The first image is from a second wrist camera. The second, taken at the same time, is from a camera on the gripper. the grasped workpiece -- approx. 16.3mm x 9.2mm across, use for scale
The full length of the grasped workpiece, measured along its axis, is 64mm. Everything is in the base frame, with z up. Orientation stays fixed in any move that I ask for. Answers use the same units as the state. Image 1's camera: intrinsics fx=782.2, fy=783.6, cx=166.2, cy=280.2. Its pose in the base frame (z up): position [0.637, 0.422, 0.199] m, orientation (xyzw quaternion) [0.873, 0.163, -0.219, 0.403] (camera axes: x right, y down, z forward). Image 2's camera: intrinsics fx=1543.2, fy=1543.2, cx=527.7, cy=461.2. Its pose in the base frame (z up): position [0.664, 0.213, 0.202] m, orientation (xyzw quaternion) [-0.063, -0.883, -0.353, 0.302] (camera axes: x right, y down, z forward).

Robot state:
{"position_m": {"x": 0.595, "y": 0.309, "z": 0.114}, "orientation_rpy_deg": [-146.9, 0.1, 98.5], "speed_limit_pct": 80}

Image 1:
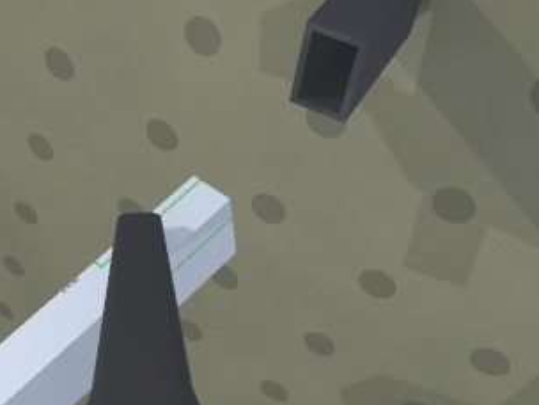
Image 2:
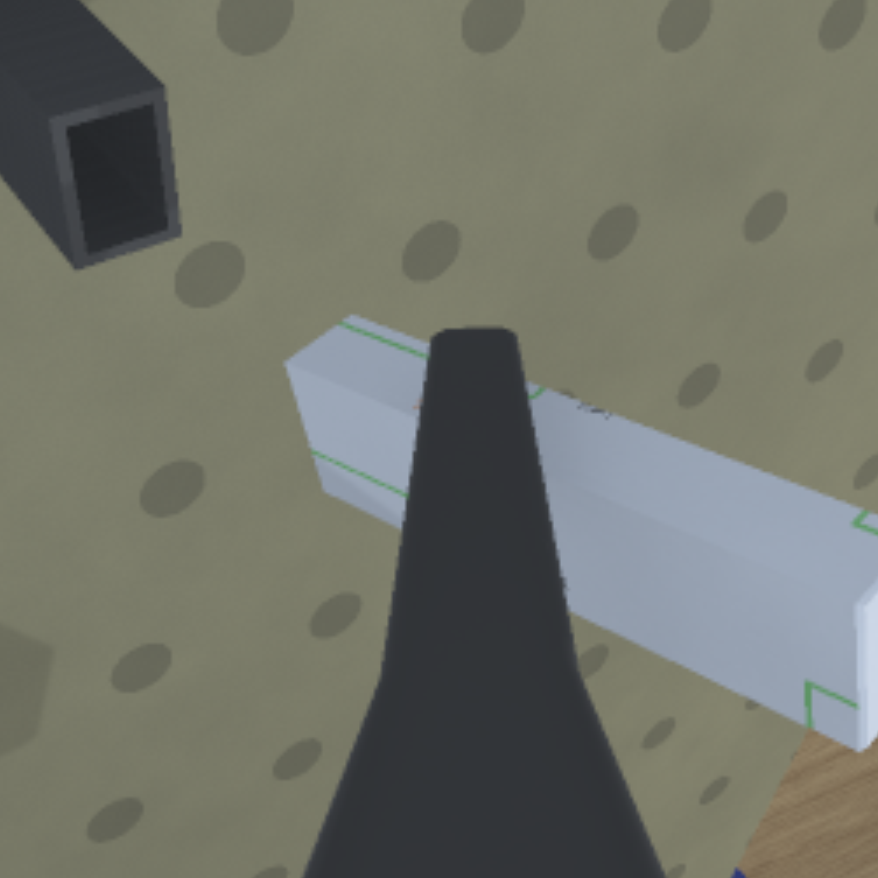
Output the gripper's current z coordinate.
0.114 m

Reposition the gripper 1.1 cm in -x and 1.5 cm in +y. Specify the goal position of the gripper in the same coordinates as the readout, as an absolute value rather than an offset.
{"x": 0.584, "y": 0.324, "z": 0.114}
